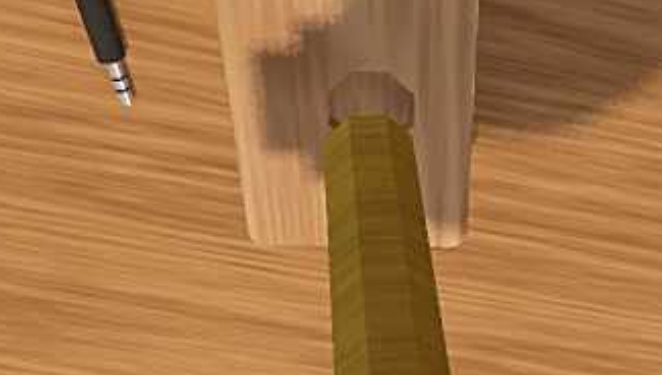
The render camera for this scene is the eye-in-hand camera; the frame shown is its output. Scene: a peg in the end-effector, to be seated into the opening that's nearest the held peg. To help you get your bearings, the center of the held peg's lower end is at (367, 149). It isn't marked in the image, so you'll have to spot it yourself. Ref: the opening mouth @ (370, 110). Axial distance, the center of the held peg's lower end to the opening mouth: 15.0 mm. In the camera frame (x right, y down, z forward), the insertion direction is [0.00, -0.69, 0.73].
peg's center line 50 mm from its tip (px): (385, 321)
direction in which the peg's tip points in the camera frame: [-0.10, -0.69, 0.71]
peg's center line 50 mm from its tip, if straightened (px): (354, 319)
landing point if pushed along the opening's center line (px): (370, 110)
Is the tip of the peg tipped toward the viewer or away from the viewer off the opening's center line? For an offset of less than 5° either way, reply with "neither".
neither
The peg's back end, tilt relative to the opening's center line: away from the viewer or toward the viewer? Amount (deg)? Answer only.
away, 0.2°
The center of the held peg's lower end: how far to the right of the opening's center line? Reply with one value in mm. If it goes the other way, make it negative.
0.0
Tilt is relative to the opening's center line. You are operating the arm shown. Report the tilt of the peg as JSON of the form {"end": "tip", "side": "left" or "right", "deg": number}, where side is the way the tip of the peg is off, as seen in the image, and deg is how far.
{"end": "tip", "side": "left", "deg": 6.1}
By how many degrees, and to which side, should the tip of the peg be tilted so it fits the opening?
6.1° to the right
